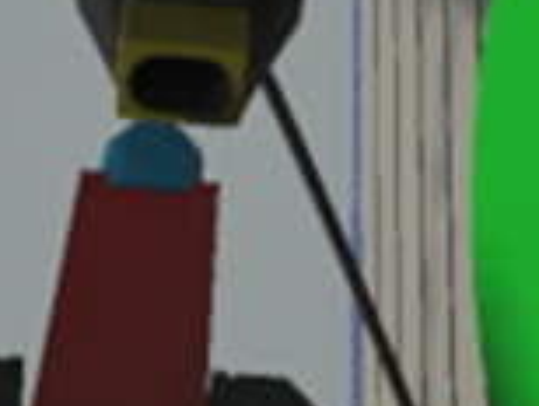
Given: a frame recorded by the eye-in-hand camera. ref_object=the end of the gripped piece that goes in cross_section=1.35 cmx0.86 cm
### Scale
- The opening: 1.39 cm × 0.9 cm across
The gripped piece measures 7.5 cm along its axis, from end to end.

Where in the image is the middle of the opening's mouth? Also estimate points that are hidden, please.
(180, 86)
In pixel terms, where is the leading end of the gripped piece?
(156, 139)
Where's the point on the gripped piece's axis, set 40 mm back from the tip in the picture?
(128, 344)
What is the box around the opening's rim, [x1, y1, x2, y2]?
[130, 56, 231, 115]
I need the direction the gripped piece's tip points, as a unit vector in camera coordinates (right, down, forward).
[0.08, -0.55, 0.83]
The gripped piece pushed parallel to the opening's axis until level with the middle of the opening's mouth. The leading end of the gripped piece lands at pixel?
(157, 119)
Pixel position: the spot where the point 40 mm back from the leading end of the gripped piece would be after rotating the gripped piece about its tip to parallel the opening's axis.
(137, 345)
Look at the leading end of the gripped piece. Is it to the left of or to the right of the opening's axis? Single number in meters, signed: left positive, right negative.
0.003
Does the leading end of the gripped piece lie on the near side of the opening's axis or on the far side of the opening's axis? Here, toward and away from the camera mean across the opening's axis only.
far side
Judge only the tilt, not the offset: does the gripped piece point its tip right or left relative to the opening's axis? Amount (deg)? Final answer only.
right, 1 degree
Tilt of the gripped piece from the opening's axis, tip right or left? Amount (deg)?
right, 1 degree
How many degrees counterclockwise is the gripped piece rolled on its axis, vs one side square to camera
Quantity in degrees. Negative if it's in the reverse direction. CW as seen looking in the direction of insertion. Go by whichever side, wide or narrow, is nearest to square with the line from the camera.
2
